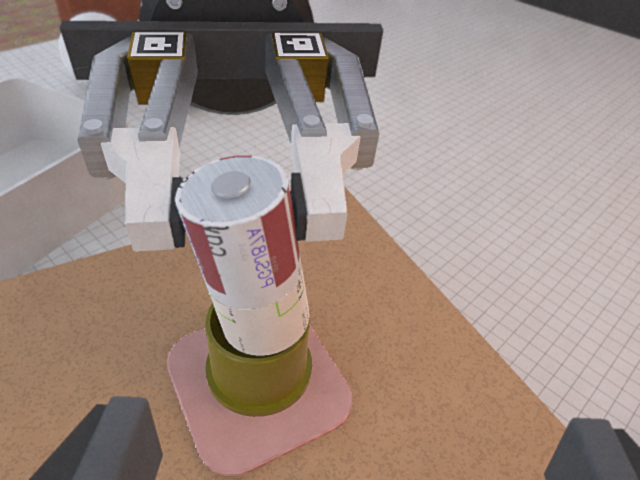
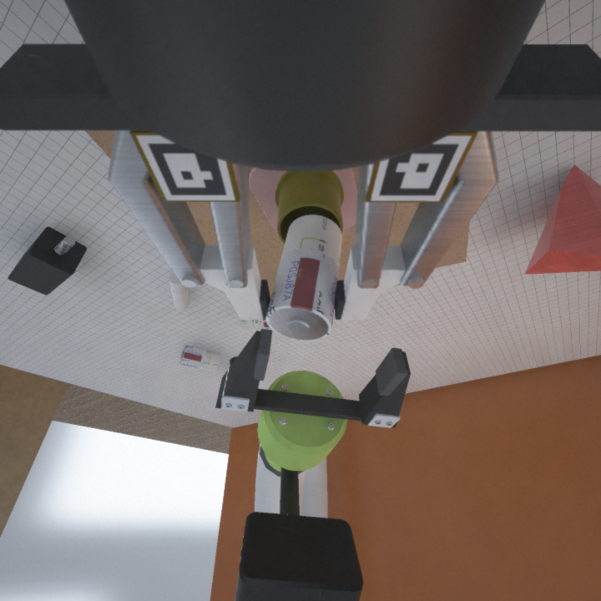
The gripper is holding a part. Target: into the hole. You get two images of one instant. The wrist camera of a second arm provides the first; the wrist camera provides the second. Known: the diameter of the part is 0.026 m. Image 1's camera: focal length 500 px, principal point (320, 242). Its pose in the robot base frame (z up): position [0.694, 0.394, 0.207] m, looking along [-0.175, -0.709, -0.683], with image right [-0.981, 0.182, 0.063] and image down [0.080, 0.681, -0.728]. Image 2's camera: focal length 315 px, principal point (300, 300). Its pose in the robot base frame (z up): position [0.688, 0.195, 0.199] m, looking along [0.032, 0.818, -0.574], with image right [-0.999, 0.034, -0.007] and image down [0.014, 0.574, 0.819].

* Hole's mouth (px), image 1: (257, 318)
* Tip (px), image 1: (266, 318)
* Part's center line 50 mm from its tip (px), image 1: (231, 186)
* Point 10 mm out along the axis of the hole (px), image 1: (257, 296)
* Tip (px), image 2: (315, 236)
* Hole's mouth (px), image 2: (309, 230)
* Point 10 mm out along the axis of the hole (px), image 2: (310, 245)
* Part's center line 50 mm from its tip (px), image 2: (298, 325)
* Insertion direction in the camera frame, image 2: [0.01, -0.82, 0.57]
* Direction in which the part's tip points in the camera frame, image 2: [0.15, -0.81, 0.57]
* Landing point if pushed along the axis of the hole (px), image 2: (314, 233)
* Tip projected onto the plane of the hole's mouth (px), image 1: (266, 322)

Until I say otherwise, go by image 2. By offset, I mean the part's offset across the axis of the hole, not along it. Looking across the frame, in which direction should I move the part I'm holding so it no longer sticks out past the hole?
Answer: To the left.

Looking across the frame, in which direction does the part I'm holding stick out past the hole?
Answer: To the right.

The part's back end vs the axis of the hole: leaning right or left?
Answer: Left

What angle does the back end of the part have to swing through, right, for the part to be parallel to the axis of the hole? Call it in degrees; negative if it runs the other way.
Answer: 8.5

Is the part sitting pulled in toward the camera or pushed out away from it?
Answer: Pushed out away from the camera, 2.0 mm.

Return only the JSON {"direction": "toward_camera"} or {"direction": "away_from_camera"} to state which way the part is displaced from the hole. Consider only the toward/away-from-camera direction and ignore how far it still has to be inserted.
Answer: {"direction": "away_from_camera"}

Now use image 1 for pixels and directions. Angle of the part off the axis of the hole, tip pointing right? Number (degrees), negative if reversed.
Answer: 8.5

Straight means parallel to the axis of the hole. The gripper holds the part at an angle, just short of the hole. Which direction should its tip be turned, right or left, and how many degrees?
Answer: Left, 8.5 degrees
